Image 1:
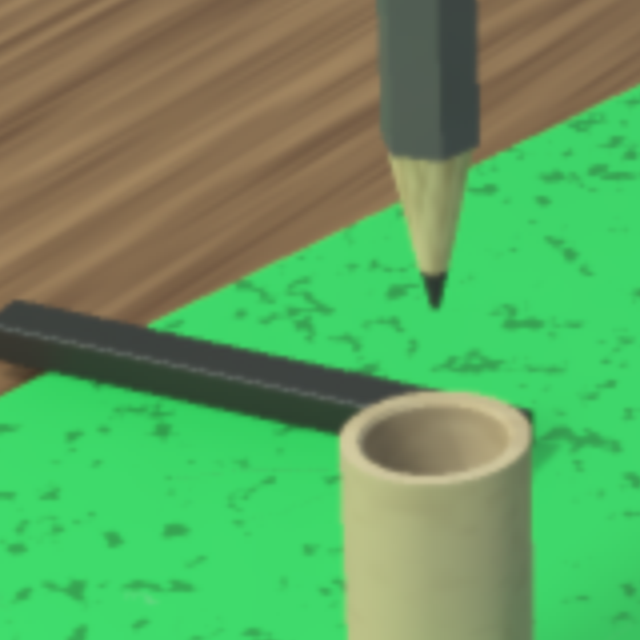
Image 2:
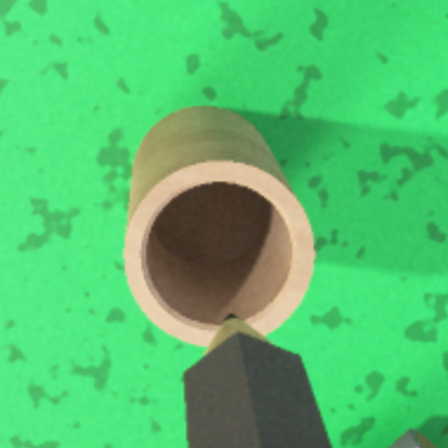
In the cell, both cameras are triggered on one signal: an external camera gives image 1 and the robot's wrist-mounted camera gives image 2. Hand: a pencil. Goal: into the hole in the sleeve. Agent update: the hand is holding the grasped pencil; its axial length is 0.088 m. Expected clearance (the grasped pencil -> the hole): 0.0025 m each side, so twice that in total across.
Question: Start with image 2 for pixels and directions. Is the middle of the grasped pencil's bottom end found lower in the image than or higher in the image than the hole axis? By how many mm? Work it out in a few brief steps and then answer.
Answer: Leading end at (231, 319), hole at (219, 255)
Gap along the axis ≈ 16.4 mm
Pushed straight in, it lands at (221, 272)
Its miss has a component of 17.9 px down in the image
Scale that way ≈ 9.27 px/mm
Offset = 17.9 / 9.27 = 1.9 mm
Answer: lower, 1.9 mm
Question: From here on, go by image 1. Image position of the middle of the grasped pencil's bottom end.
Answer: (435, 308)
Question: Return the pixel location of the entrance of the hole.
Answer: (435, 436)
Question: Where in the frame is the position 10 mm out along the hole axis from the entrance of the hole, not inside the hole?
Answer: (433, 354)
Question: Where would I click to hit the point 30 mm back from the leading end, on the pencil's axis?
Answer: (428, 48)
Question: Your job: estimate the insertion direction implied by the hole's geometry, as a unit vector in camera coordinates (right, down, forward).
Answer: [-0.04, 0.93, 0.37]
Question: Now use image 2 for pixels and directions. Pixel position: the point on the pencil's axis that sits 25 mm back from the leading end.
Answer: (251, 424)
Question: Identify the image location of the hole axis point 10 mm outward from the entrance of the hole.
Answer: (224, 280)
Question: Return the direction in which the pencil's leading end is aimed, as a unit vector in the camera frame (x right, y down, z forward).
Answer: [-0.04, -0.13, 0.99]
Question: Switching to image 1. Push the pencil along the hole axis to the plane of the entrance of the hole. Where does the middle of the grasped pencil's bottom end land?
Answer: (439, 445)
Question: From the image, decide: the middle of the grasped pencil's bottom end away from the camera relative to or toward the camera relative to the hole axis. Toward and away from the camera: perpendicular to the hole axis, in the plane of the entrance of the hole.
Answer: toward
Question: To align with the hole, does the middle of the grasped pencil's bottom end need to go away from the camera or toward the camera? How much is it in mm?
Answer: away, 1.9 mm
